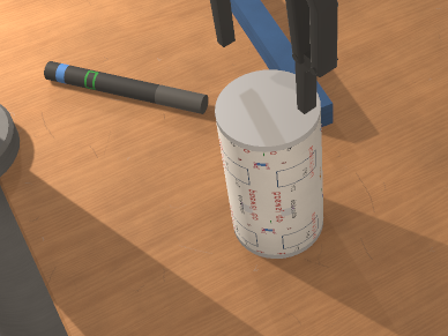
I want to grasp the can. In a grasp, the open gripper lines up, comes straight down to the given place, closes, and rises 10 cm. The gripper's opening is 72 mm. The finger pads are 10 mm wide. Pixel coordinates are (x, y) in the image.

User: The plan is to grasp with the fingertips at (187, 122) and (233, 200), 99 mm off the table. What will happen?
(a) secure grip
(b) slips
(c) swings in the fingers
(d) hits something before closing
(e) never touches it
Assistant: e
